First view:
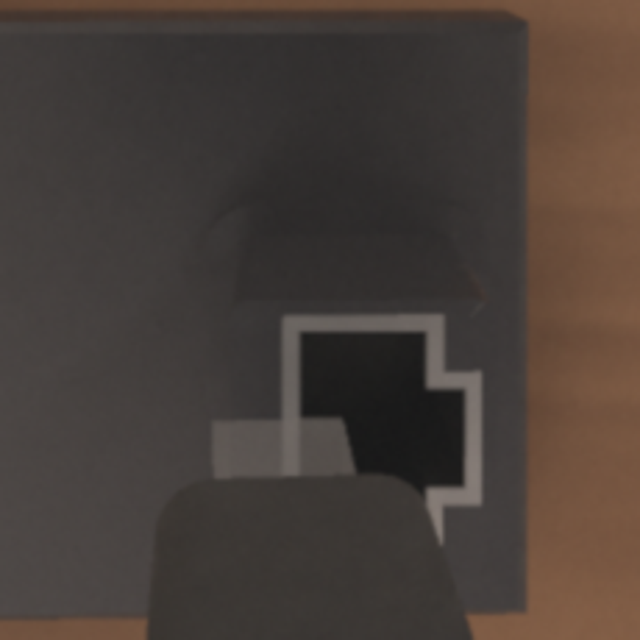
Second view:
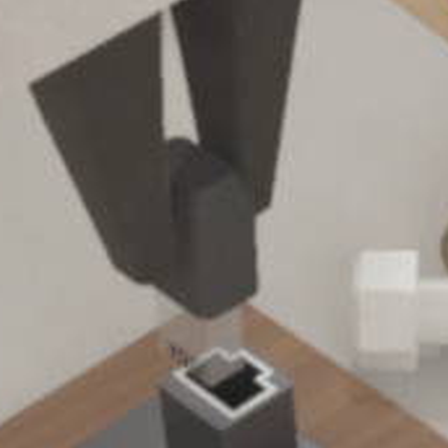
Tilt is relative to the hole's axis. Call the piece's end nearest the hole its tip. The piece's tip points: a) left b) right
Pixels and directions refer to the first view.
a
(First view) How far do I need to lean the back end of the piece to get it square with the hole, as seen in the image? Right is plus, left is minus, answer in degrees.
-2.1°
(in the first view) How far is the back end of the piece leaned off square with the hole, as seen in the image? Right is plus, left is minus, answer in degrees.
2.1°
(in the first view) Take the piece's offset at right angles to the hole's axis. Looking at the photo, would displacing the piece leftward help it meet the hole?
No
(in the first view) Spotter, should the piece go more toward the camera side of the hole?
Yes
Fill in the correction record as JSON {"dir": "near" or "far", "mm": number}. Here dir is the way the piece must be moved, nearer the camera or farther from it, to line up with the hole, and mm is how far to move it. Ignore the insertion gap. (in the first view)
{"dir": "near", "mm": 0.9}
